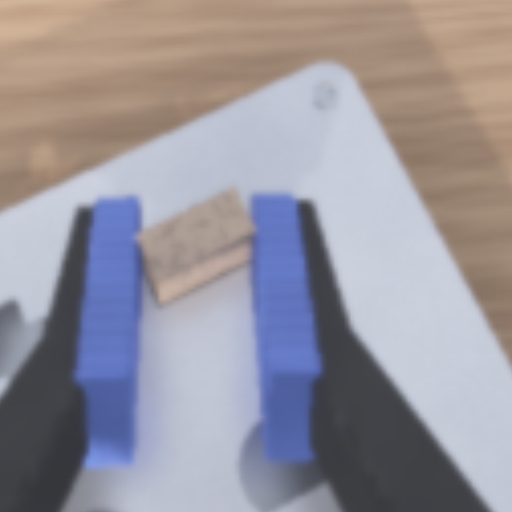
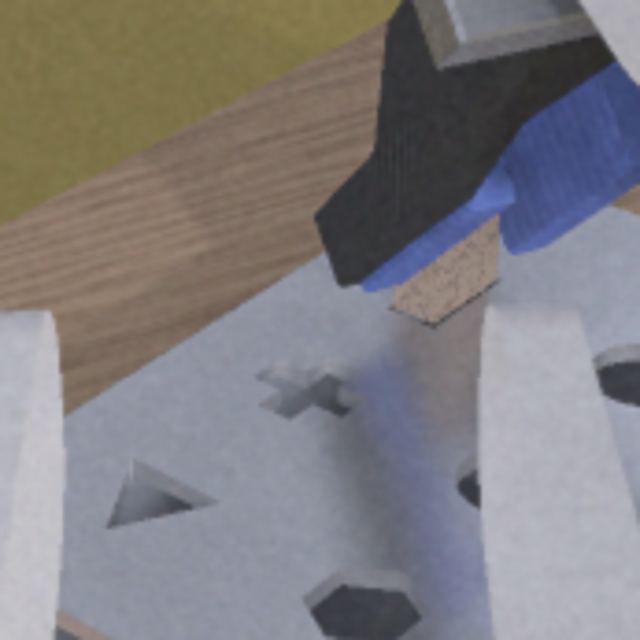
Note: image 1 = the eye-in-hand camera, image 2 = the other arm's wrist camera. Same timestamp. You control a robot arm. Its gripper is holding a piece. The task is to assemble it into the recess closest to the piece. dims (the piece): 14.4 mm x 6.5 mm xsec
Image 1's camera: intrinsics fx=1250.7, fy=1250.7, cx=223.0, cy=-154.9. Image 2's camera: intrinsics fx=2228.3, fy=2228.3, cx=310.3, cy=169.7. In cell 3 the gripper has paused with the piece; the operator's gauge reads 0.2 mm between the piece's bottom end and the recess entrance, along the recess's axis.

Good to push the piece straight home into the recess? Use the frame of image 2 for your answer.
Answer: Yes. It's lined up and straight, so push it straight in.

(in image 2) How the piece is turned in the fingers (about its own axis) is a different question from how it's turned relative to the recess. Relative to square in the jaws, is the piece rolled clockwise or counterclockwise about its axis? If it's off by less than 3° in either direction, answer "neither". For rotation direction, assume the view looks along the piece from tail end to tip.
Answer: counterclockwise
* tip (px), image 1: (196, 260)
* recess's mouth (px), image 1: (195, 260)
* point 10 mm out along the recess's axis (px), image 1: (195, 248)
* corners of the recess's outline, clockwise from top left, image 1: (137, 259), (231, 213), (254, 260), (158, 308)
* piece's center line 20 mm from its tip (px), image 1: (196, 237)
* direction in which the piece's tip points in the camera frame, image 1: [-0.02, 0.45, 0.89]
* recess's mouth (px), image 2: (444, 294)
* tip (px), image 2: (445, 293)
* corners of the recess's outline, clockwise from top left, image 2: (385, 308), (455, 261), (502, 279), (433, 328)
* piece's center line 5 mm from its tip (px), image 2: (447, 260)
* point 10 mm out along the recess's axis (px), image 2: (447, 227)
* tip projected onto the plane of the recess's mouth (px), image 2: (445, 294)
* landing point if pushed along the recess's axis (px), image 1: (196, 261)
